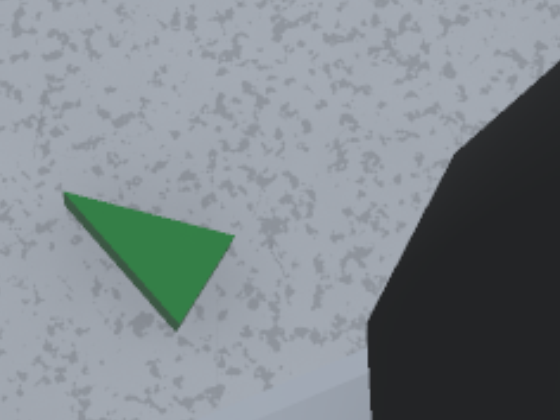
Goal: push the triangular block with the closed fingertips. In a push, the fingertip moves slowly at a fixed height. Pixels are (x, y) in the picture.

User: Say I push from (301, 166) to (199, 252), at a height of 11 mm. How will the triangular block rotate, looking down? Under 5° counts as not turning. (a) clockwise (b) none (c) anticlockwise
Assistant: a
